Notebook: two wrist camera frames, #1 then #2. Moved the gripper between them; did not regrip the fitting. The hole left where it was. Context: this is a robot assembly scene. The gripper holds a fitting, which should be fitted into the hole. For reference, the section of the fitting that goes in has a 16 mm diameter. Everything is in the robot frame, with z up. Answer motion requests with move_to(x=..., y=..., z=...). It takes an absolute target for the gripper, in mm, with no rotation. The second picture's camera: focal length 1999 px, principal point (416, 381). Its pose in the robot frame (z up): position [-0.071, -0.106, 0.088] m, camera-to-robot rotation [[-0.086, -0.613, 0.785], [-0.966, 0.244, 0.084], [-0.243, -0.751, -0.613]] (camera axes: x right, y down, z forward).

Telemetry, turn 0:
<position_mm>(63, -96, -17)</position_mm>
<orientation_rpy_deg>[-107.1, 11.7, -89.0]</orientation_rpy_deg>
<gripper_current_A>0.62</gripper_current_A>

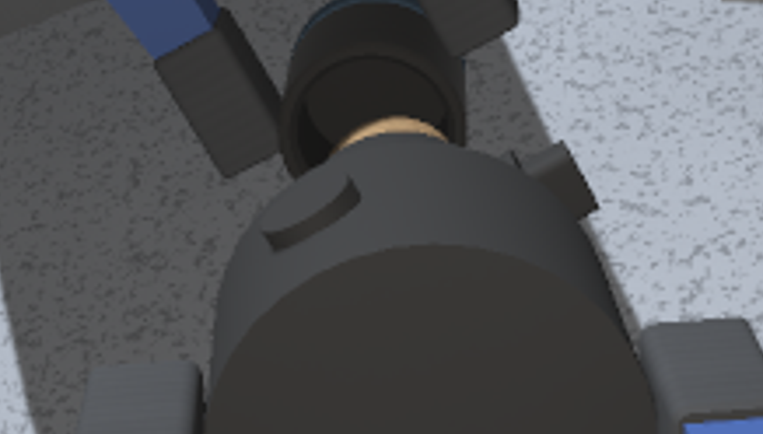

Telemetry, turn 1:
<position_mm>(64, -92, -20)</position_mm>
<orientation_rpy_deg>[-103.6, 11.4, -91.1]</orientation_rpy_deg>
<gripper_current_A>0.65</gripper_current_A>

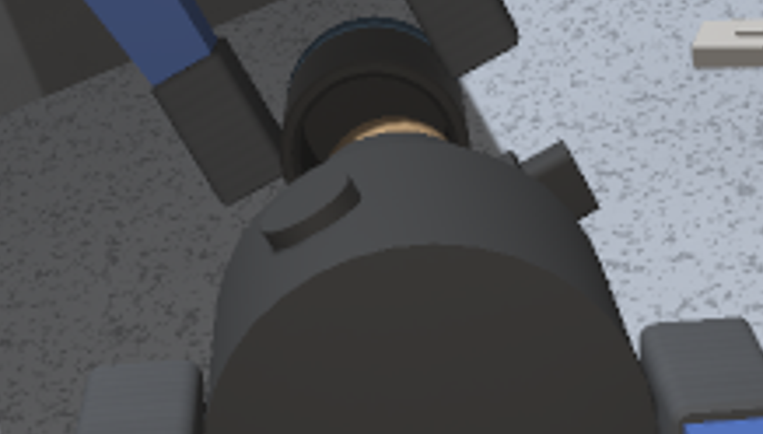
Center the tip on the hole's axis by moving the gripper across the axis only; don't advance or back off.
move_to(x=64, y=-90, z=-20)

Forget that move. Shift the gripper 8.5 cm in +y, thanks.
move_to(x=64, y=-7, z=-20)
